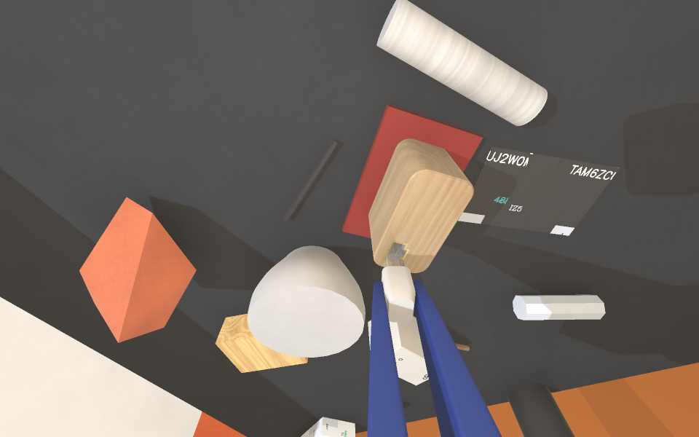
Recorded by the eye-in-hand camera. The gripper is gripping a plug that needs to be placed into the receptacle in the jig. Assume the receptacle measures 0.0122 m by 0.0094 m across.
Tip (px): [392, 262]
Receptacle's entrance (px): [395, 251]
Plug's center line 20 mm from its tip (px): [396, 285]
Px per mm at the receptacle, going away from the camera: 1.4
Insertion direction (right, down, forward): [-0.02, -0.58, 0.82]
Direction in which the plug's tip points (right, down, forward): [0.03, -0.42, 0.91]
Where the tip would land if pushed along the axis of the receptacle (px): [391, 259]
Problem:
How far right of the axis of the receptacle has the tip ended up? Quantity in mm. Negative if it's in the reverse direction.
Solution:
-2.7
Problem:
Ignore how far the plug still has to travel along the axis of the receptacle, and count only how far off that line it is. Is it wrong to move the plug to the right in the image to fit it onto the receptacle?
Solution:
No
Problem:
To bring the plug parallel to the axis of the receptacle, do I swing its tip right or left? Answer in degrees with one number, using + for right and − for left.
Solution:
0
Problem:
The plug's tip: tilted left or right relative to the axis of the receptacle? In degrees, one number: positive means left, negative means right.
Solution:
0
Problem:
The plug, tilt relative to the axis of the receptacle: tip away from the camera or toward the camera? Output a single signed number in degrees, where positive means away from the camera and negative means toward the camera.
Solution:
+11
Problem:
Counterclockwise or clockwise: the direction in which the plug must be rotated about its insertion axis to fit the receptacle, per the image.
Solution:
clockwise
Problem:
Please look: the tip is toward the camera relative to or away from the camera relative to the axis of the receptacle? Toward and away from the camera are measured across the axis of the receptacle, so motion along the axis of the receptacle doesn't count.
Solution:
Away
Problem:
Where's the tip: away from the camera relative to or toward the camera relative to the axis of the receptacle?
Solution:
Away
